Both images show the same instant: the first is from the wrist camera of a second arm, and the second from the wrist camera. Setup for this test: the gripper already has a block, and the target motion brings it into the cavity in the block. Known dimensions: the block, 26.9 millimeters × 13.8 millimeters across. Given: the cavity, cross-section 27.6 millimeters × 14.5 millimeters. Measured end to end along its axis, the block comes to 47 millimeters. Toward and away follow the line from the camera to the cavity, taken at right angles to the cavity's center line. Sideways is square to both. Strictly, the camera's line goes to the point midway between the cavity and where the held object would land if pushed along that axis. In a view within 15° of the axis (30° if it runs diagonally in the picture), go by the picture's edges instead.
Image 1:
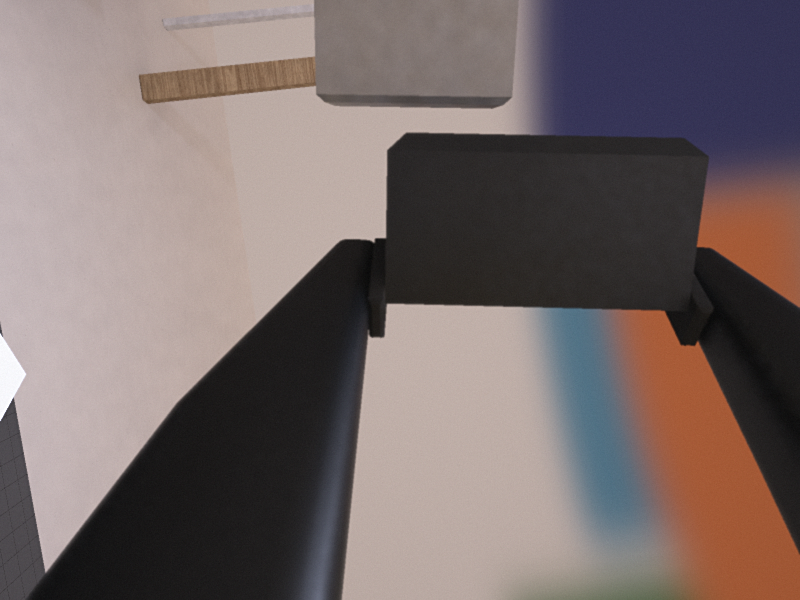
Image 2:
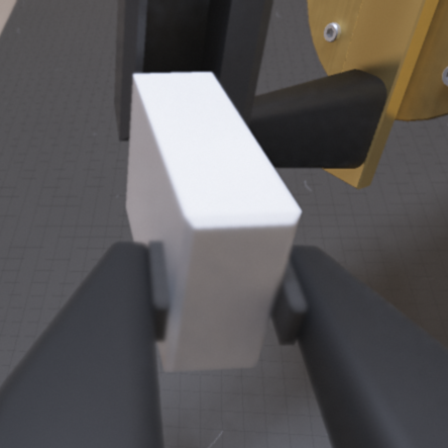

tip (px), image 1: (413, 105)
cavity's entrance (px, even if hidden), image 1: (534, 140)
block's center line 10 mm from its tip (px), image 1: (415, 32)
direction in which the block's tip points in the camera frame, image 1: [-0.02, 0.96, 0.28]
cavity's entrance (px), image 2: (185, 37)
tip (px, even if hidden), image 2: (164, 142)
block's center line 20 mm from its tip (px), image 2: (185, 197)
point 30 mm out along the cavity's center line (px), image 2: (217, 105)
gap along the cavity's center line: 5 mm
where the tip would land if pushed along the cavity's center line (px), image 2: (161, 131)
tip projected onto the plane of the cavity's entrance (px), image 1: (412, 138)
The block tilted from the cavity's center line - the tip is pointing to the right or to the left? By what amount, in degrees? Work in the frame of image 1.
0.2° left
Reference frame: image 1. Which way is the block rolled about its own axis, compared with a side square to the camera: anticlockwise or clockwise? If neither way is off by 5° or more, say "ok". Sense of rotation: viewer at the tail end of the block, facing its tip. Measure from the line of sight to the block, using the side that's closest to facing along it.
ok
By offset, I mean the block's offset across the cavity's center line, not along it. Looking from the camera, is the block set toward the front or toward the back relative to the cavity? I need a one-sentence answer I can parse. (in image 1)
It is set toward the back.
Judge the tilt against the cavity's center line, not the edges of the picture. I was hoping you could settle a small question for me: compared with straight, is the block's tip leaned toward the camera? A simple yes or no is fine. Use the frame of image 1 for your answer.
No
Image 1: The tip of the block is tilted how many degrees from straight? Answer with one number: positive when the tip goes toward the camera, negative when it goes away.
-3.2°
